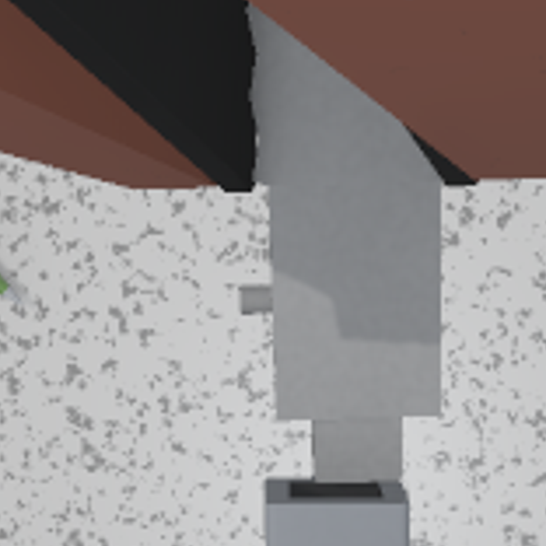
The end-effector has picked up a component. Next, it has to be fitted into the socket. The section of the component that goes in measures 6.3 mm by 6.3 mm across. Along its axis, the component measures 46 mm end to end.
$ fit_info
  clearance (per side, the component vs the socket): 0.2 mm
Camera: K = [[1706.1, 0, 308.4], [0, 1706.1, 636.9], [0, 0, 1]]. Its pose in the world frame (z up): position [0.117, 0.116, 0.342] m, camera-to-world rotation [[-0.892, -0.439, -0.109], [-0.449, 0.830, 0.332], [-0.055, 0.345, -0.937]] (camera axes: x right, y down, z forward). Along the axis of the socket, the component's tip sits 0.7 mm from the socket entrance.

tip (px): (356, 470)
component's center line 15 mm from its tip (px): (353, 265)
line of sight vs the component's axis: 73.7°
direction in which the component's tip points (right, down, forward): [0.03, 0.93, 0.37]
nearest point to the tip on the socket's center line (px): (334, 480)

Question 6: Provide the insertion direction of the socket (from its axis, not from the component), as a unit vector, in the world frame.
[-0.46, 0.89, 0.07]

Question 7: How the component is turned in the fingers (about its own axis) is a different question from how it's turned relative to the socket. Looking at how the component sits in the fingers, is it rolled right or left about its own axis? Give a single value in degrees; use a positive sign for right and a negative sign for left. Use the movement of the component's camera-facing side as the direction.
18.9

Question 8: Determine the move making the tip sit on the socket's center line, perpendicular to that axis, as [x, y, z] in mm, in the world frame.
[1.4, 0.4, 3.8]

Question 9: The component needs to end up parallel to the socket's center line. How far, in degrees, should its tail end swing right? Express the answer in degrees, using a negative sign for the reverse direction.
1.0

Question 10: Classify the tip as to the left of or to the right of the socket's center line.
right

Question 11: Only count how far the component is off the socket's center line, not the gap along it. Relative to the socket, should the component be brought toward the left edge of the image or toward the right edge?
It should be brought toward the left edge.

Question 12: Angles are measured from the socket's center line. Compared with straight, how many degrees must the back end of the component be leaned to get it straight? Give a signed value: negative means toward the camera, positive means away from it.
+5.7°

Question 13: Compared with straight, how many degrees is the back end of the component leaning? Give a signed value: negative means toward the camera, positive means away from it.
-5.7°

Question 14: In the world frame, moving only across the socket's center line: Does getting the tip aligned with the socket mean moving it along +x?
yes

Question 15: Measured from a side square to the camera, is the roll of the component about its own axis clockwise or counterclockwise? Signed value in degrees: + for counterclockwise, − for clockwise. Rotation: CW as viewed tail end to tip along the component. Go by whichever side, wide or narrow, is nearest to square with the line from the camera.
3.0
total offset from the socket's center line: 4 mm
